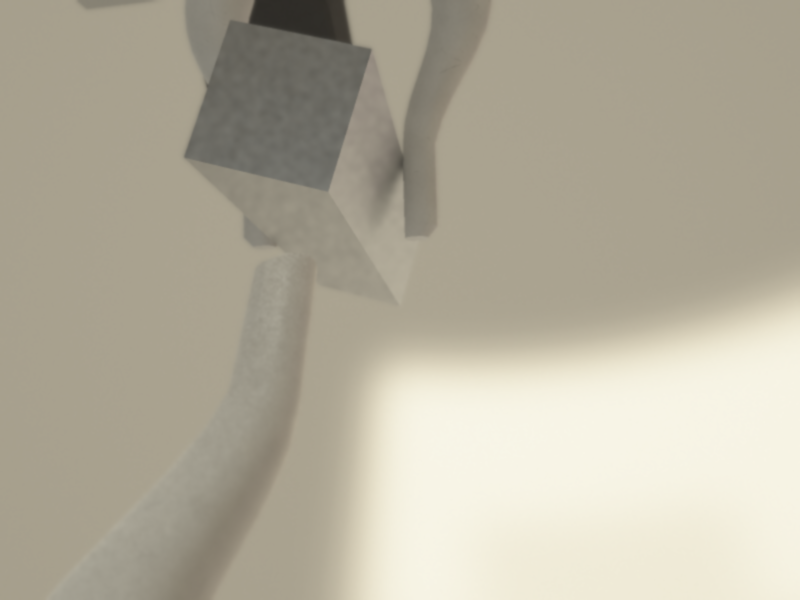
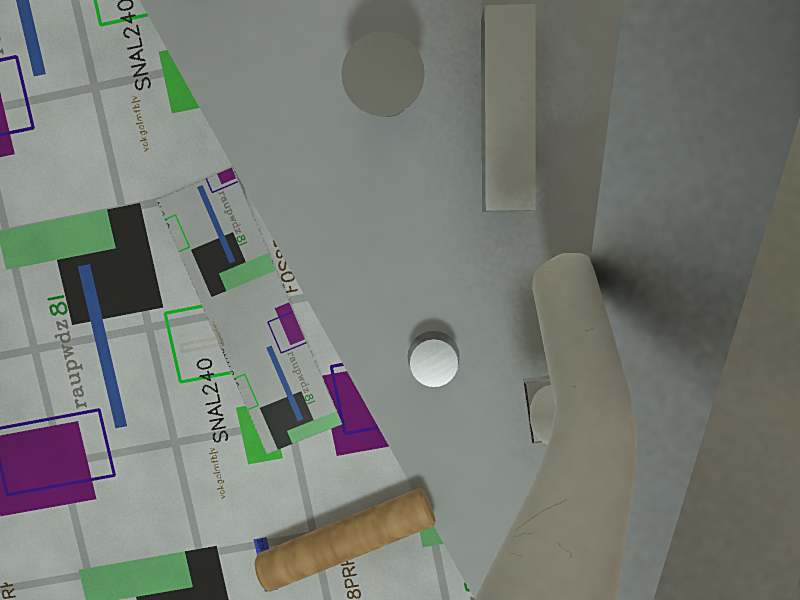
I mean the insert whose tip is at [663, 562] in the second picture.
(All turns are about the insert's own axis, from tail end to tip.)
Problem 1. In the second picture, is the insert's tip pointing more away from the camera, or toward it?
away
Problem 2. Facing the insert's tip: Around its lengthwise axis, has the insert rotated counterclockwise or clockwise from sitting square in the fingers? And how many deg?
17° clockwise
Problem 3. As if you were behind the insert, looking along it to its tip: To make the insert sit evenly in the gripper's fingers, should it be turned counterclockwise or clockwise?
clockwise
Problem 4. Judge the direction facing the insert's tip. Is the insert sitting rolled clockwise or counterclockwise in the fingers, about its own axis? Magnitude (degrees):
17° clockwise
